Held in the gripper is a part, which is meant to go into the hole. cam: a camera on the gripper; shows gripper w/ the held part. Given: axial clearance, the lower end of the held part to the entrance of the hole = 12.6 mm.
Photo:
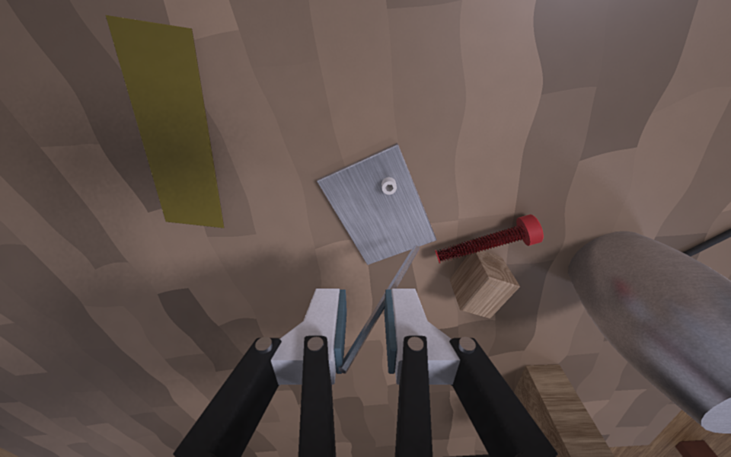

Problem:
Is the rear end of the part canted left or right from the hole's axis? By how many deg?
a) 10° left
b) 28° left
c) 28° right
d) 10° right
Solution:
b
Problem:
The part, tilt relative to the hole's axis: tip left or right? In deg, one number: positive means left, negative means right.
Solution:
-28
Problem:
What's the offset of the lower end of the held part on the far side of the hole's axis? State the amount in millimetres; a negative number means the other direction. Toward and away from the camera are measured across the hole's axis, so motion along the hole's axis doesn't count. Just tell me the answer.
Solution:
+27.4
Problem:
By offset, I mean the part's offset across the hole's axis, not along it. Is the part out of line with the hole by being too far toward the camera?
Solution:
No
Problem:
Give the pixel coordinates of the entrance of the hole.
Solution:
[389, 188]
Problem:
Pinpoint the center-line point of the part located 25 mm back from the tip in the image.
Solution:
[395, 282]
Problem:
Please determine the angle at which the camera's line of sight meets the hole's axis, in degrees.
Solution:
26
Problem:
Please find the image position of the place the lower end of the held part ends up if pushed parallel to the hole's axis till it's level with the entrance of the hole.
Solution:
[413, 232]
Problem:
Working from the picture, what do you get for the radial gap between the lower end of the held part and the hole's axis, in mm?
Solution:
28.2
